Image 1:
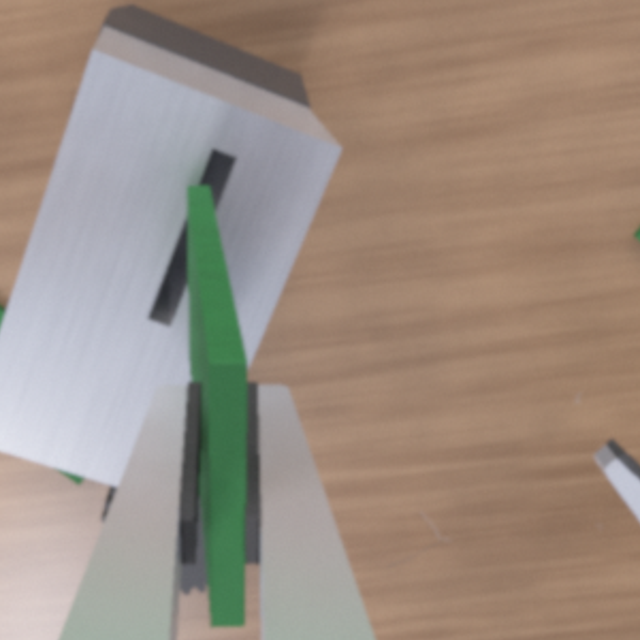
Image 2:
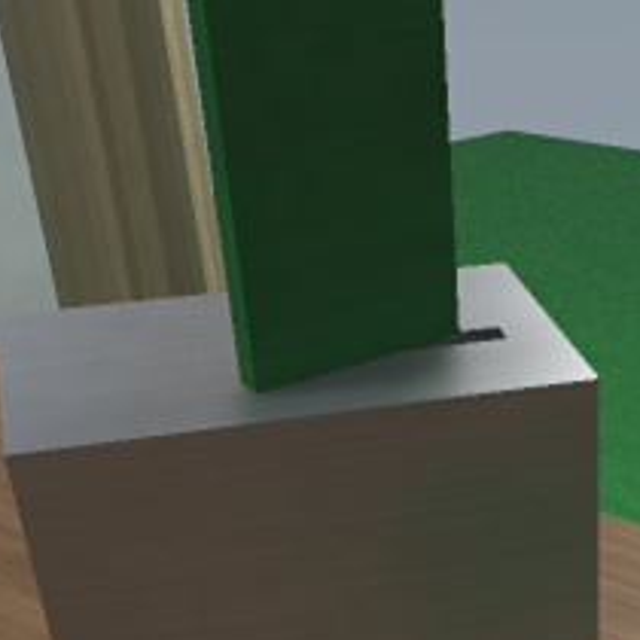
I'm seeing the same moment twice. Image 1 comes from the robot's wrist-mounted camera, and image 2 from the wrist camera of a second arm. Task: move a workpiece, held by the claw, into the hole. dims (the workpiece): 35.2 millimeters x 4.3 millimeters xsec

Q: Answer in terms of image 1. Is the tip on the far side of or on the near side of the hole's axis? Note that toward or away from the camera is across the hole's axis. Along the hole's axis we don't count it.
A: far side
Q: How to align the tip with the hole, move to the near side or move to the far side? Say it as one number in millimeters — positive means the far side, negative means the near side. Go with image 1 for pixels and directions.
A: -7.1
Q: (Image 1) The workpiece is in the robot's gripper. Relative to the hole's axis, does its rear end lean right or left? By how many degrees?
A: 0°
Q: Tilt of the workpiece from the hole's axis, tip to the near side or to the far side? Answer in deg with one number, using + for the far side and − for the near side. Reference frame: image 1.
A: 0
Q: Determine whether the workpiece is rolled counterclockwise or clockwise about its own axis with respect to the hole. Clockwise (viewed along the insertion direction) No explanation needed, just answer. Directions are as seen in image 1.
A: counterclockwise
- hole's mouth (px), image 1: (190, 240)
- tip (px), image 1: (198, 275)
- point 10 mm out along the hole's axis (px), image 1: (192, 254)
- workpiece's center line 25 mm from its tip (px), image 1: (204, 316)
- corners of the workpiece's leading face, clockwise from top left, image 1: (186, 185), (209, 185), (210, 359), (189, 360)
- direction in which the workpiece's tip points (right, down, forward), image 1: [-0.07, -0.39, 0.92]
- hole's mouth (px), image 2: (388, 346)
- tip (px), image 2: (354, 359)
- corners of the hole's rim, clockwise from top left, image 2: (265, 353), (498, 326), (507, 338), (271, 366)
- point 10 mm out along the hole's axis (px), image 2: (383, 281)
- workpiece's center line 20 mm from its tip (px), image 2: (341, 224)
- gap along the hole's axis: 0.3 mm
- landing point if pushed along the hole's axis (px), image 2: (354, 361)
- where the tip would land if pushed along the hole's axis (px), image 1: (198, 275)
